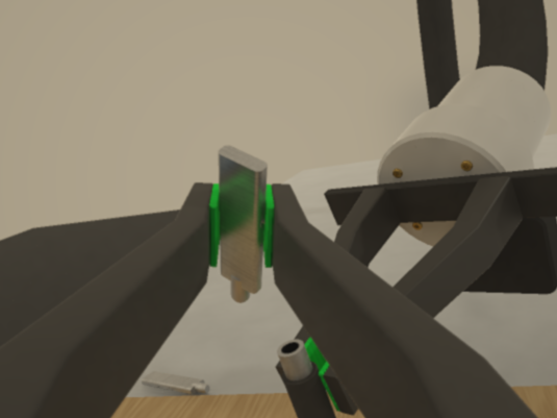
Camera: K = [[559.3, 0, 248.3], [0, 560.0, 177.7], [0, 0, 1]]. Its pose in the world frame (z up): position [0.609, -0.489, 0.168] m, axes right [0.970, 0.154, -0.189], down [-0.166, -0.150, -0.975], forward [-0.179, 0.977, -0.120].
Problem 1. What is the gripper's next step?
Tilt the gripped component's back end 15° left and 30° away from the camera, pivoting on its tip. Shift the gripped component 8.6 mm right and 3.7 mm away from the camera. Then push it straight in.
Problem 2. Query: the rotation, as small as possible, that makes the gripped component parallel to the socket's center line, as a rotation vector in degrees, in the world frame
[-24, -22, -6]
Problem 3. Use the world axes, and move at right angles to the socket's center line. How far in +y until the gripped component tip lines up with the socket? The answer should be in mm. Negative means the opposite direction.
5.7
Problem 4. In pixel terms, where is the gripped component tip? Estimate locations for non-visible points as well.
(240, 296)
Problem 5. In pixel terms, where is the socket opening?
(290, 347)
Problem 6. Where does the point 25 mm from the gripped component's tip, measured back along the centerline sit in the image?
(241, 239)
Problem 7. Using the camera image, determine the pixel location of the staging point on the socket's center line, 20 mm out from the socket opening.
(269, 293)
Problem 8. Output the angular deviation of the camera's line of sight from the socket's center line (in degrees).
60
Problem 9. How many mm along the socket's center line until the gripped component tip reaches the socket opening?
24.2 mm
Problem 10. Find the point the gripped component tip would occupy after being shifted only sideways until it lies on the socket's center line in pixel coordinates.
(264, 281)
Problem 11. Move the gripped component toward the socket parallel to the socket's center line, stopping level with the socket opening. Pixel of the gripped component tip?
(267, 364)
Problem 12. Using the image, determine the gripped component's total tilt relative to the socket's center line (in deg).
33
